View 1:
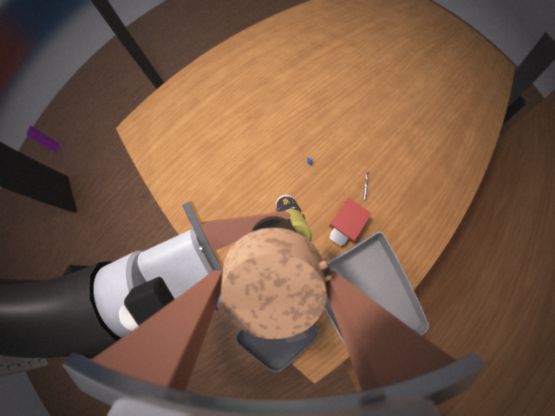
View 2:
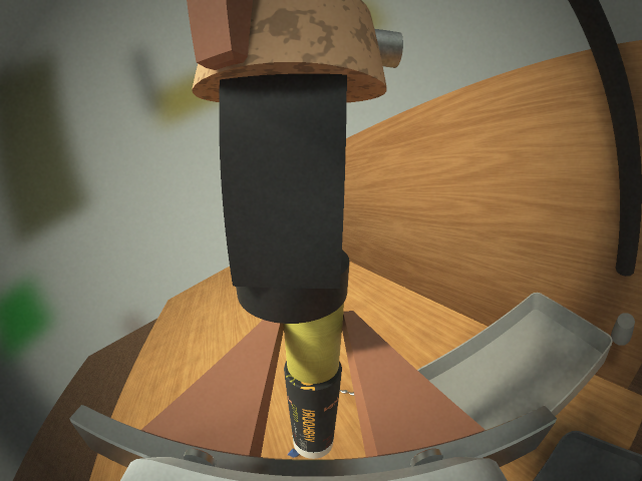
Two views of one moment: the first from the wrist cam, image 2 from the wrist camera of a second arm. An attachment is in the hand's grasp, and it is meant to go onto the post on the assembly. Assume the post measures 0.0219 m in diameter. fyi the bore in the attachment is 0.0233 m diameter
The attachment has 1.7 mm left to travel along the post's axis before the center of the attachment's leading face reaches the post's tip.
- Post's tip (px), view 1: (296, 238)
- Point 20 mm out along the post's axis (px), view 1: (299, 248)
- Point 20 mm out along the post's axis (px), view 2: (313, 213)
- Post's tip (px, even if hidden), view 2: (313, 272)
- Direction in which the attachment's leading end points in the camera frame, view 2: [-0.01, 0.94, 0.34]
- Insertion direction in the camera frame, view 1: [-0.01, -0.17, 0.99]
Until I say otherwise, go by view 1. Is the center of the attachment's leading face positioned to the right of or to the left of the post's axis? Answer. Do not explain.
Left
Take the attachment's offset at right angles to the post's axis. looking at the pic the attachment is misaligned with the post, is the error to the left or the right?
to the left
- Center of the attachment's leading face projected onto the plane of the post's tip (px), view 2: (292, 294)
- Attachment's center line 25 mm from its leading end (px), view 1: (273, 253)
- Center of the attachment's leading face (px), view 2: (292, 289)
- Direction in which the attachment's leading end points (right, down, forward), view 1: [-0.01, -0.17, 0.99]
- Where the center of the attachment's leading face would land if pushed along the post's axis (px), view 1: (273, 238)
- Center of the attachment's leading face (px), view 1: (273, 238)
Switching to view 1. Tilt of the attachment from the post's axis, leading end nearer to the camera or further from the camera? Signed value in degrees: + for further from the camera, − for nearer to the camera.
0
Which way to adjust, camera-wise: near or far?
Far.
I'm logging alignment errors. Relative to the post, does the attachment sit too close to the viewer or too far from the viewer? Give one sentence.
It sits too close to the viewer.
